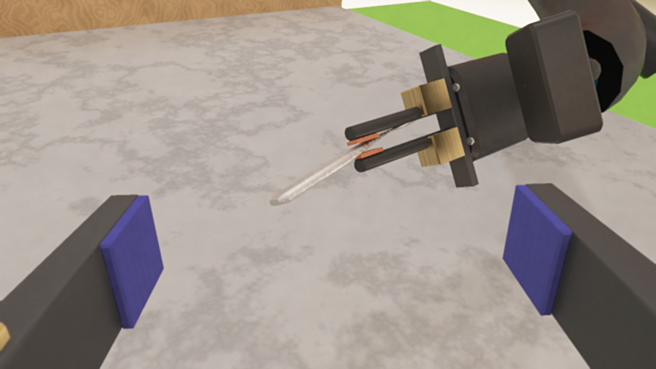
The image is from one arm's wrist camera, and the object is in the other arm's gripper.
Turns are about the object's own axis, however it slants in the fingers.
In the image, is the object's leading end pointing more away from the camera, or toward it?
Toward
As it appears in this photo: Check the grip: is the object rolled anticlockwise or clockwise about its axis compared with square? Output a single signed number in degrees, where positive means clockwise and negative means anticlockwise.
0
